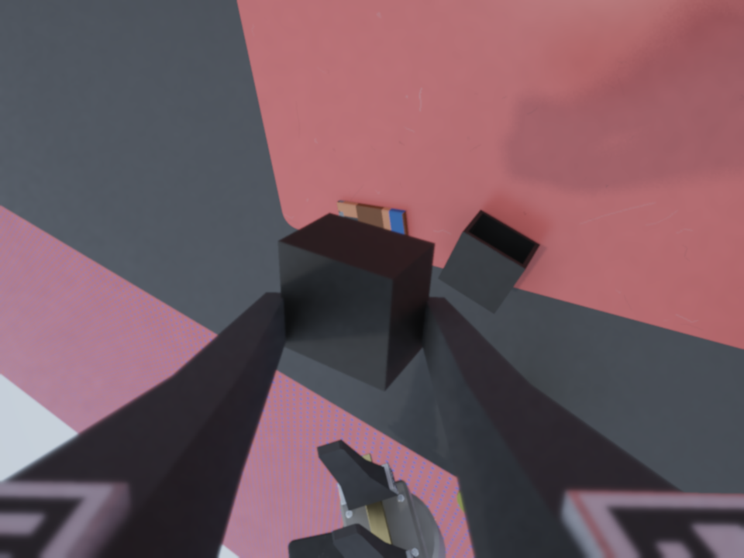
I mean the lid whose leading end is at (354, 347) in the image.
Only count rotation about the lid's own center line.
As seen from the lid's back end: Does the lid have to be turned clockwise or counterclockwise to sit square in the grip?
Counterclockwise
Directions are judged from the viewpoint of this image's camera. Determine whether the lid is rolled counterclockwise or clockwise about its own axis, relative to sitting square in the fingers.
Clockwise
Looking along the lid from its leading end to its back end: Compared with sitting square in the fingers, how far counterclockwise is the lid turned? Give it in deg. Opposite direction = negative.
32
